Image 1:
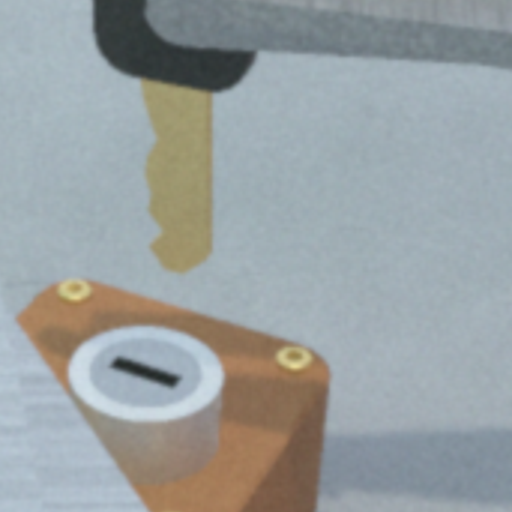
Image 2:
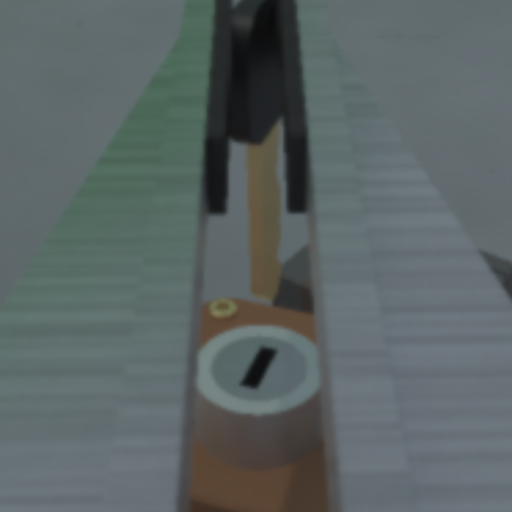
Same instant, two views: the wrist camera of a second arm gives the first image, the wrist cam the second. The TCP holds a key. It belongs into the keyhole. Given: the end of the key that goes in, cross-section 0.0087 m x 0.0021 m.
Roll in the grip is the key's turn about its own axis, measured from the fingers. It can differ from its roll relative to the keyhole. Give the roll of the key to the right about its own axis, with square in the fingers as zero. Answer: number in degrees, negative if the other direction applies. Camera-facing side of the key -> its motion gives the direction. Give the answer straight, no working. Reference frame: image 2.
-19

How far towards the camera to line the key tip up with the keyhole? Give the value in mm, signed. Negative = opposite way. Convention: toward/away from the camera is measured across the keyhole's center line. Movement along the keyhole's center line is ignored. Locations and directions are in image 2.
-3.5

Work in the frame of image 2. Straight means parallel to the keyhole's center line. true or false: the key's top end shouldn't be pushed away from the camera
true

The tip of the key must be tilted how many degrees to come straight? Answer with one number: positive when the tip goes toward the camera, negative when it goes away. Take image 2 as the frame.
-2°
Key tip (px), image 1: (177, 267)
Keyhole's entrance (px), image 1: (145, 372)
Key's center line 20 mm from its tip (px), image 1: (175, 131)
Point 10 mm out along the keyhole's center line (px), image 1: (147, 310)
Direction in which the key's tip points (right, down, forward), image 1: [0.09, 0.81, 0.58]
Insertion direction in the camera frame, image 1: [0.04, 0.82, 0.57]
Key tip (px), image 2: (268, 295)
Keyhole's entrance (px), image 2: (259, 367)
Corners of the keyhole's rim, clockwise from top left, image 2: (261, 346), (278, 350), (257, 390), (239, 385)
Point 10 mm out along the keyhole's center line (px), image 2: (258, 314)
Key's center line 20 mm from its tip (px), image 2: (264, 172)
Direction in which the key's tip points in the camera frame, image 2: [0.01, 0.93, 0.36]
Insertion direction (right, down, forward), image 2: [-0.01, 0.92, 0.40]
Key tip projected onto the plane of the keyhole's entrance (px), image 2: (268, 383)
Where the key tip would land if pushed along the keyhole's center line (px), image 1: (172, 368)

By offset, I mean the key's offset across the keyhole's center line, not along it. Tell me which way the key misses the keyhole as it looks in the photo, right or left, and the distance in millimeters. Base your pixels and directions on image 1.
Right, 3.5 millimeters

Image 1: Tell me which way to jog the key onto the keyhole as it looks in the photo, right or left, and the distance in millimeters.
Left, 3.5 millimeters
